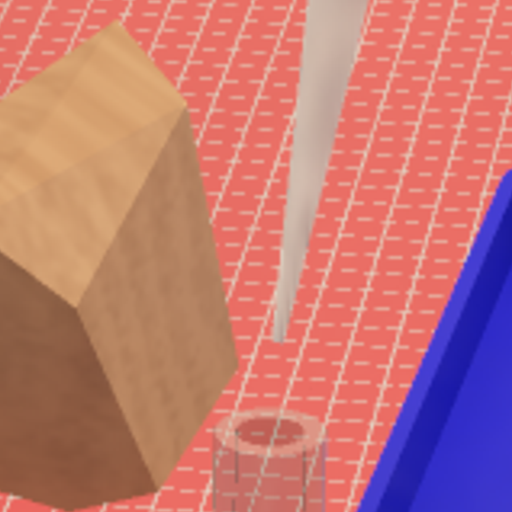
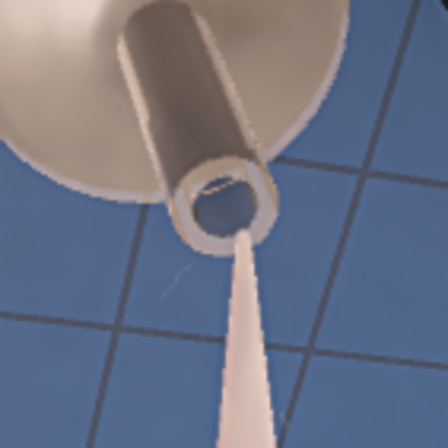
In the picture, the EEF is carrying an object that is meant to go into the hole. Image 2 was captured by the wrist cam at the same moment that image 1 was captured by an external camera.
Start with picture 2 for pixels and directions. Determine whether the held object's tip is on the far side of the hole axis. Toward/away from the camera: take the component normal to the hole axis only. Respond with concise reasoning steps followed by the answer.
Picture 2: tip at (243, 235), hole at (225, 207)
Picture 1: tip at (277, 341), hole at (270, 431)
Let g be the gap along the axis, d the offset away from picture 2's camera, and s the offset to the right in picture 2
s ≈ 0.7 mm
In picture 2 it looks 3.0 mm out along the axis: 0.5 g + 0.86 d = 3.0
In picture 1 it looks 8.5 mm out along the axis: 0.91 g + 0.38 d - 0.18 s = 8.5
Solving: g = 10.6 mm, d = -2.7 mm
Answer: No

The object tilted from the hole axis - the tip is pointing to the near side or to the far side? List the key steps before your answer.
Tip at (243, 235)
20 mm back along its center line: (245, 388)
If it were straight, that would be at (287, 352)
The difference has a component of 23.3 px to the far side
At about 9.61 px/mm, that's 23.3 / 9.61 = 2.4 mm
Its tail end leans asin(2.4 / 20) = 7° that way, so its tip points to the near side
Answer: Near side

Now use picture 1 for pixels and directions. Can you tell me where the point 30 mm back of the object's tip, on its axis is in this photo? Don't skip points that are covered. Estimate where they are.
(332, 32)

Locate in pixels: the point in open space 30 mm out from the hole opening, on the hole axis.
(274, 140)

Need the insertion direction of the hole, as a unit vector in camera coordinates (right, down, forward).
[-0.01, 0.93, 0.37]

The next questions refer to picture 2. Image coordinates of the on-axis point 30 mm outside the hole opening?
(288, 375)

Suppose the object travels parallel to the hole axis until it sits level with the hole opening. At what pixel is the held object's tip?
(222, 181)

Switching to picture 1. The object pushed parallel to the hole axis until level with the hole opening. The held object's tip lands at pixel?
(276, 444)
